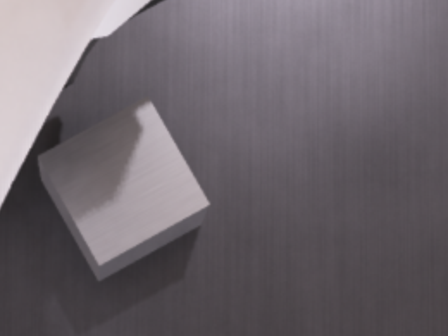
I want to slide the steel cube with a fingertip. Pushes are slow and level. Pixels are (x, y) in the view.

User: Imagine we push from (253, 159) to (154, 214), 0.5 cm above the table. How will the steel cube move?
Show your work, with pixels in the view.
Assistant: In the view, it goes mostly left.
The center of mass is at (122, 191). Projected to the push's height, it's at (121, 200).
The push's line passes below the center of mass.
Pushing left, below the center of mass, turns it clockwise.
Answer: It slides, and turns clockwise by about 20° (seen from above).
